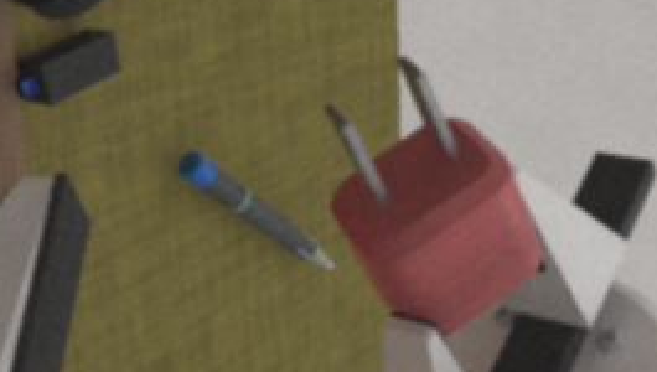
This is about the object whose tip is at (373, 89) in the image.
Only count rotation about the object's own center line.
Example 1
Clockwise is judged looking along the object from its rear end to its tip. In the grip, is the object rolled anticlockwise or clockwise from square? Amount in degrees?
anticlockwise, 31.6 degrees

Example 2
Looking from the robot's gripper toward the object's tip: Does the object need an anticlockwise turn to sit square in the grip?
no

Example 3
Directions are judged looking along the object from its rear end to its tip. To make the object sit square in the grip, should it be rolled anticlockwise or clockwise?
clockwise
